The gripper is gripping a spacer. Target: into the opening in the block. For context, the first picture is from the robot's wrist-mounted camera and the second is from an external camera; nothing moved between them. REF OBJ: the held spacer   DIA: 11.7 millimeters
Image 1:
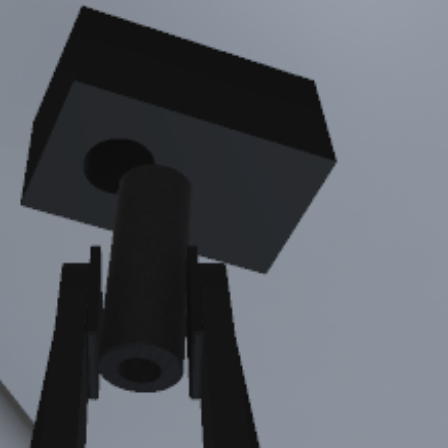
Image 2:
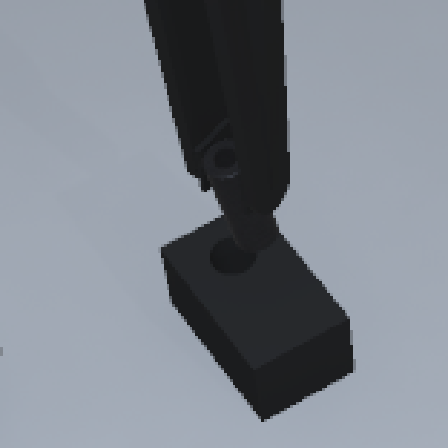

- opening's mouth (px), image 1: (119, 166)
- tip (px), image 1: (155, 189)
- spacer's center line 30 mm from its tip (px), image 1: (139, 368)
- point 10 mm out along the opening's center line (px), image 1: (118, 209)
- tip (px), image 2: (256, 233)
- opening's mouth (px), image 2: (232, 255)
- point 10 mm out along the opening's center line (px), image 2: (228, 230)
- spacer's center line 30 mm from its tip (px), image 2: (225, 158)
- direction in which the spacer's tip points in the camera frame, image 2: [0.16, 0.40, 0.90]
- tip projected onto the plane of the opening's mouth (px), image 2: (259, 256)
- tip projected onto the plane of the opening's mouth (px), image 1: (154, 149)
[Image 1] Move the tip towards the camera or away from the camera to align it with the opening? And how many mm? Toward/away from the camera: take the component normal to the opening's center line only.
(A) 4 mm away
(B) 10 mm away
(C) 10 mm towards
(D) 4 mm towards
A
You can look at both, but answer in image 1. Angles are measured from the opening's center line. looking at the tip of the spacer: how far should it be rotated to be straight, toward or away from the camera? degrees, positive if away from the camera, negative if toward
+8°
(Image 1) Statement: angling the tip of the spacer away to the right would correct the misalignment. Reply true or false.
false
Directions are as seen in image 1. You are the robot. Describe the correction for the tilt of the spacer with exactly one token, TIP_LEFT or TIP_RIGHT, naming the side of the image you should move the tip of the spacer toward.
TIP_LEFT
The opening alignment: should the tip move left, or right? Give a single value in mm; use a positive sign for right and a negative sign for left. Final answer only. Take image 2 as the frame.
-7
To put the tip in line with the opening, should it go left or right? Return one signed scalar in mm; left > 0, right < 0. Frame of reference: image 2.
7
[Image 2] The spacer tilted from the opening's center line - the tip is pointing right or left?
right
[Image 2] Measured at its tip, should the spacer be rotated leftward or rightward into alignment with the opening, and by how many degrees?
Leftward, 9°
